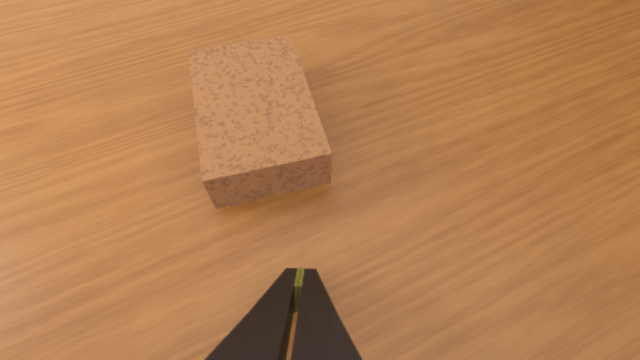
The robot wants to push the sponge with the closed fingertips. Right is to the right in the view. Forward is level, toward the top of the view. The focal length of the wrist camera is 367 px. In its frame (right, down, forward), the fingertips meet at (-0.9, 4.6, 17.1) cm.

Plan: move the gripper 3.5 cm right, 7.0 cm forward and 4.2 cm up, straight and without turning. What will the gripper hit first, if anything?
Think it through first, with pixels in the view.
Path of the gripper's tip: (301, 279) to (374, 104)
Height above the table: 0.5 cm to 4.7 cm
Nothing is in the way.
Answer: Nothing
